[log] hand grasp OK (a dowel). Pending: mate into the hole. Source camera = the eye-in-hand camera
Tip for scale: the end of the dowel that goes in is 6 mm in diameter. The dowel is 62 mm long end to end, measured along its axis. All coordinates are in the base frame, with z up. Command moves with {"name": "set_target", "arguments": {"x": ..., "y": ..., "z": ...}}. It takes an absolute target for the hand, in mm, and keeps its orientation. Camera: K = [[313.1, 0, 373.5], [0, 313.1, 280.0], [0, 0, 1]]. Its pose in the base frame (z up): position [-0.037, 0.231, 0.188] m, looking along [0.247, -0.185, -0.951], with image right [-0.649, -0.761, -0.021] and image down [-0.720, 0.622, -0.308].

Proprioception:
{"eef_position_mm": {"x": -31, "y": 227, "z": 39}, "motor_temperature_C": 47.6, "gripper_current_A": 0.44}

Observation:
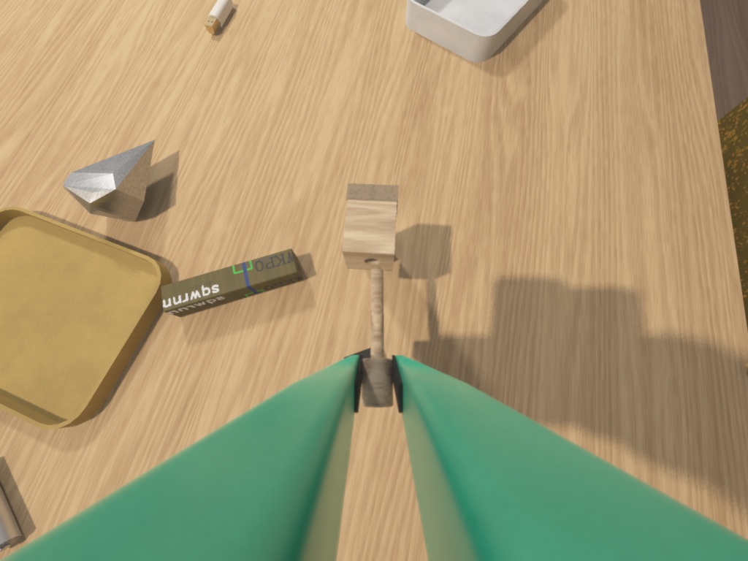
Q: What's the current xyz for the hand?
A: {"x": -31, "y": 227, "z": 39}

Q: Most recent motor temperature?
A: 47.6 C

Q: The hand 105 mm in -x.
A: {"name": "set_target", "arguments": {"x": -136, "y": 227, "z": 39}}
